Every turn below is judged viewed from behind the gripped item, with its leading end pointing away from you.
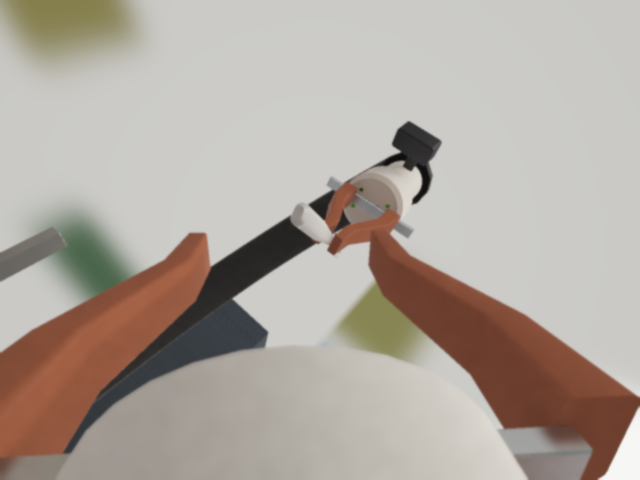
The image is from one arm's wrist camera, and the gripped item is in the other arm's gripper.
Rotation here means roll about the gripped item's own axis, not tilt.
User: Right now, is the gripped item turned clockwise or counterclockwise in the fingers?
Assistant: Clockwise
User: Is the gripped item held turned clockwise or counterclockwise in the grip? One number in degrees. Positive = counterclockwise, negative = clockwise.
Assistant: -13
